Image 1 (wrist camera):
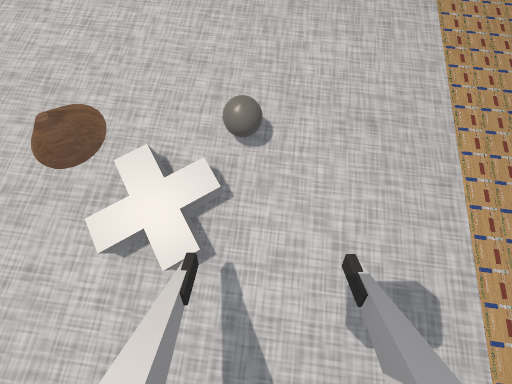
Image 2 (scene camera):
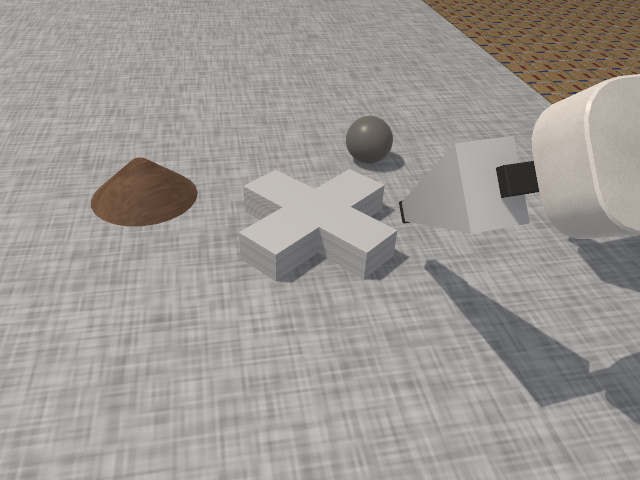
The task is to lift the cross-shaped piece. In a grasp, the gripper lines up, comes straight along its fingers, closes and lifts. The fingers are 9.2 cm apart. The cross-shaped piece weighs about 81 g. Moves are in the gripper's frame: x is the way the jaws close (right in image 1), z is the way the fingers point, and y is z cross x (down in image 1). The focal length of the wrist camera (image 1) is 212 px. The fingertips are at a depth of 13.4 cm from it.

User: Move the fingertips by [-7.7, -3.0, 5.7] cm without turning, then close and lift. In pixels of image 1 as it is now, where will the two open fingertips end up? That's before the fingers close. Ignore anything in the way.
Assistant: [110, 172] and [229, 173]

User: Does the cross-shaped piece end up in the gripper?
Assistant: No.

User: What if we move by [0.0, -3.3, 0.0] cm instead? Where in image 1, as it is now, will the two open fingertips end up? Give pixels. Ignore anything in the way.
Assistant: [189, 218] and [357, 220]

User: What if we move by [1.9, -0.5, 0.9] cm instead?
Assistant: [228, 242] and [369, 244]
